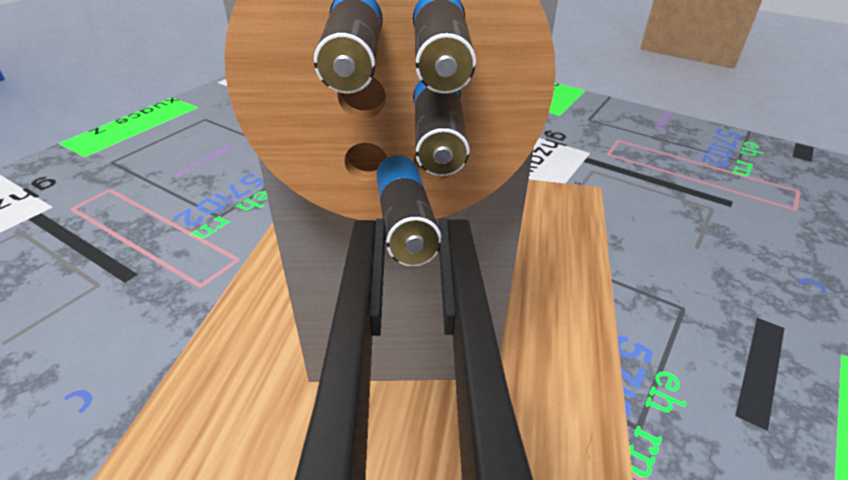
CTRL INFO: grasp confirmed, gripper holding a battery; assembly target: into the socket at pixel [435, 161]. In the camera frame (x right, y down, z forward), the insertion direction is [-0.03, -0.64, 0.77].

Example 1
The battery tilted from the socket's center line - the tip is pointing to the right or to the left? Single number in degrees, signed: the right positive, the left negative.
-6.5
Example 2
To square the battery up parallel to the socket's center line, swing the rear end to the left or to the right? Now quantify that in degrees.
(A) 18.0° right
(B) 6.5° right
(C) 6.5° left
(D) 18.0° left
C
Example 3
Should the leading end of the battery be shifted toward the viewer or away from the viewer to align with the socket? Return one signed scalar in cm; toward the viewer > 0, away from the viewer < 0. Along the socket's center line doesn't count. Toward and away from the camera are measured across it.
0.16
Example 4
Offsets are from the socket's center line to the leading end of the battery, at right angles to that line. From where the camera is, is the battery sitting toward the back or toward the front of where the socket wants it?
back
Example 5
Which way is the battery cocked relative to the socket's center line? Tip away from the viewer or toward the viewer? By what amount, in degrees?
Away, 11.9°
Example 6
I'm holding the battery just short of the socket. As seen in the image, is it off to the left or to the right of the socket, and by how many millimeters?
To the left, 13.2 mm
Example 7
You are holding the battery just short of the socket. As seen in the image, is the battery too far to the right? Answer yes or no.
No
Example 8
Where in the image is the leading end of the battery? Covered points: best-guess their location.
(397, 175)
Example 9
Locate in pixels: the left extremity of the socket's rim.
(413, 162)
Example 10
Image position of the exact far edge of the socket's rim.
(435, 180)
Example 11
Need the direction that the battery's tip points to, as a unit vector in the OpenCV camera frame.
[-0.14, -0.46, 0.87]
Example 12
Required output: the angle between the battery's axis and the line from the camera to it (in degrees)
20.9°
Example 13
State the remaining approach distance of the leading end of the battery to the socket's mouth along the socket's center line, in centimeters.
0.54 cm
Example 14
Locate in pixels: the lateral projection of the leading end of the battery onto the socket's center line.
(435, 170)
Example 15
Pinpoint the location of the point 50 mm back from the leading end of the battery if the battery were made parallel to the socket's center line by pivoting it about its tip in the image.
(394, 276)
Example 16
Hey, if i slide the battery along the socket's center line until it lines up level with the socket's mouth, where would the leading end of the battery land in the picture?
(397, 166)
